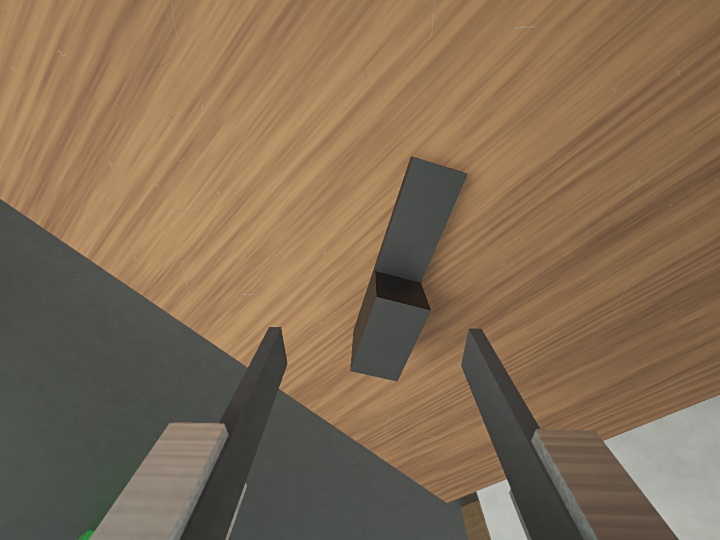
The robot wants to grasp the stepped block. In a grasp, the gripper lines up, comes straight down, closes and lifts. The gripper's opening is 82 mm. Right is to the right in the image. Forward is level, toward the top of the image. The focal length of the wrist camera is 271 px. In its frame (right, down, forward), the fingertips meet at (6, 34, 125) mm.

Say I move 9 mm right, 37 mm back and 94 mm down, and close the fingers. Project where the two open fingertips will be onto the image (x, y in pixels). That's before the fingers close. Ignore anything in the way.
(332, 301) and (431, 301)

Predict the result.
It's held firmly, and lifts cleanly.

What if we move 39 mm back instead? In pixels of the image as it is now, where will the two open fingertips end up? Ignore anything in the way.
(294, 400) and (451, 403)

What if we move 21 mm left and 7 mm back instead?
(243, 355) and (415, 356)
